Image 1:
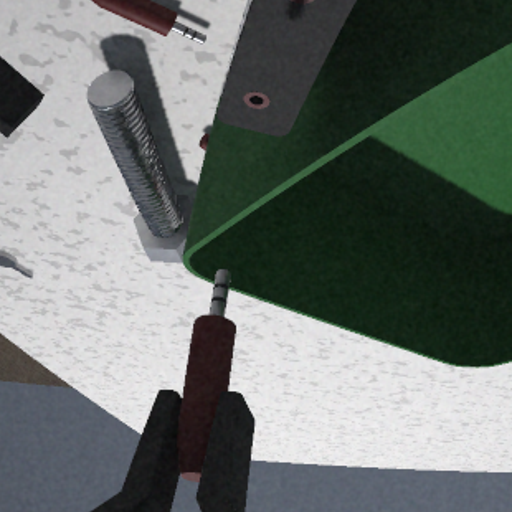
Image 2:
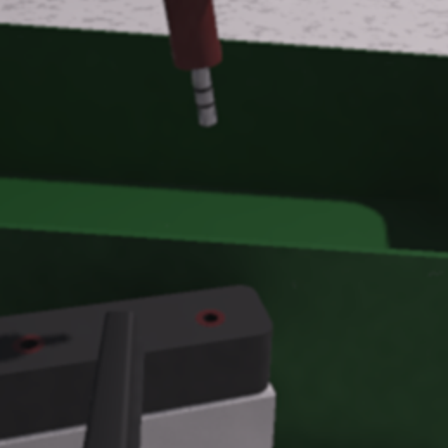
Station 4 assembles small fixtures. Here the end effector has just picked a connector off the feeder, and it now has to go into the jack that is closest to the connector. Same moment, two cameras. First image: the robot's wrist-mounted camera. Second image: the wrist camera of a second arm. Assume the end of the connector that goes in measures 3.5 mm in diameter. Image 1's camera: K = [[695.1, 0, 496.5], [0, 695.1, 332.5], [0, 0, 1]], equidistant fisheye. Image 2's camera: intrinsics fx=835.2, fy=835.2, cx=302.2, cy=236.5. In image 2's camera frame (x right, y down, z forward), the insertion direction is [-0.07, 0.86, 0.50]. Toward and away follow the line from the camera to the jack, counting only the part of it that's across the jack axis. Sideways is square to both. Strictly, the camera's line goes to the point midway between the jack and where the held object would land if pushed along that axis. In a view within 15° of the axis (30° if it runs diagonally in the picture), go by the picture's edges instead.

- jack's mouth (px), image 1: (256, 100)
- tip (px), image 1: (224, 271)
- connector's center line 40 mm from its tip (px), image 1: (199, 439)
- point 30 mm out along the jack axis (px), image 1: (235, 198)
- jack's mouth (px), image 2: (210, 318)
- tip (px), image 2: (208, 123)
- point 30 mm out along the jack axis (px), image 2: (212, 206)
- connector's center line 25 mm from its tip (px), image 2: (189, 6)
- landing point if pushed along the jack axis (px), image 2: (206, 317)
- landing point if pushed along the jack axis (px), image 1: (258, 98)
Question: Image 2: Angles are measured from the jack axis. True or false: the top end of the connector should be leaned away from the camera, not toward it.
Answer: True
